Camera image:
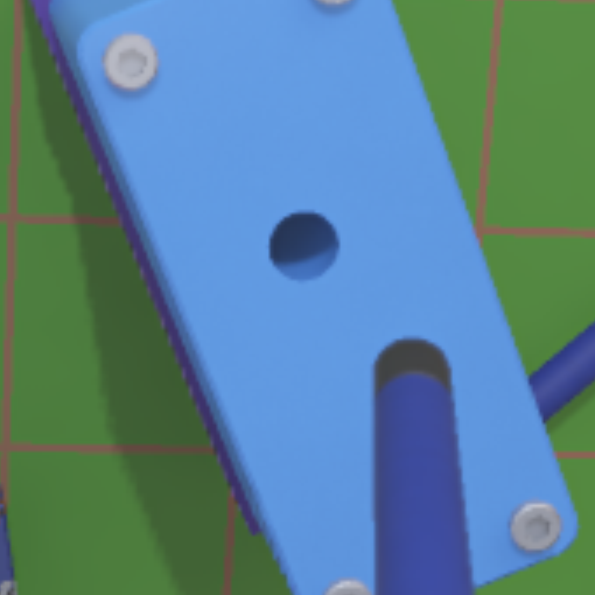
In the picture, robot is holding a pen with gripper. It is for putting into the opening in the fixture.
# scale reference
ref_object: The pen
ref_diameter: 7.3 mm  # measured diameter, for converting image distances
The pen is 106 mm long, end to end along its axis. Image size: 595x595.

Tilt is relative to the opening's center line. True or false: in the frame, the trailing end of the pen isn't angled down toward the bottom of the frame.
False
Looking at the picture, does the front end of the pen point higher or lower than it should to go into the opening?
higher
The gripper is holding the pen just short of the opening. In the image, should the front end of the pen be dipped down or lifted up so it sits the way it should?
down
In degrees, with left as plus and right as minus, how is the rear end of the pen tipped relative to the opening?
+11°
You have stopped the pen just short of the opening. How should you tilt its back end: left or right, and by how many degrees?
Right, 11°
